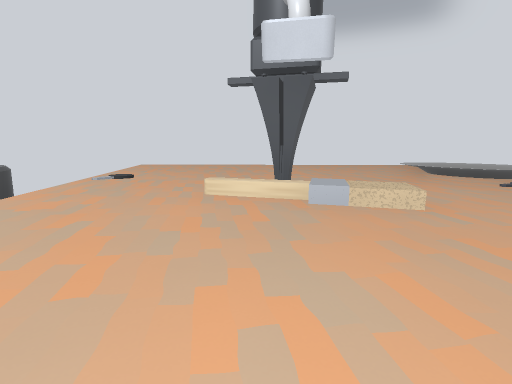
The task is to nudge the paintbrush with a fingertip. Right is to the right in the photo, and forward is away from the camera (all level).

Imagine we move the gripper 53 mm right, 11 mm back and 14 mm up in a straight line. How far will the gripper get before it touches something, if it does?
All the way
